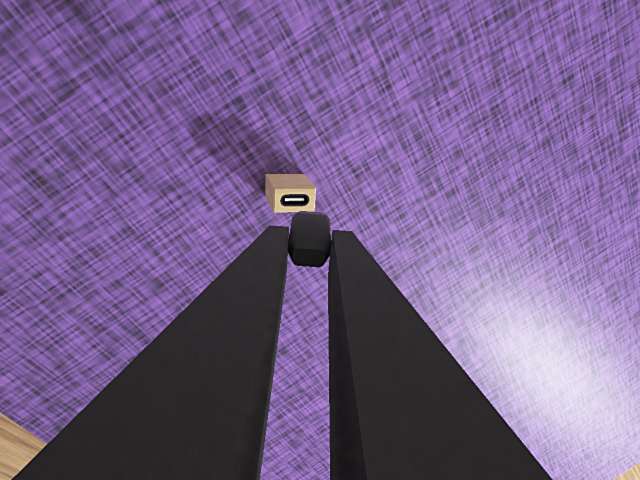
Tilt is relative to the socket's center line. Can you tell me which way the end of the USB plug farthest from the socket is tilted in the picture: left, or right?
Left
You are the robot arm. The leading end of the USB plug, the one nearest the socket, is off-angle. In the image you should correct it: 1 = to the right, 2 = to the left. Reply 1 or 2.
2
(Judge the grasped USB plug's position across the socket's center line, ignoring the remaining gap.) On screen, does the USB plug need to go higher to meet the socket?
No
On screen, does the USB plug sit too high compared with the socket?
Yes
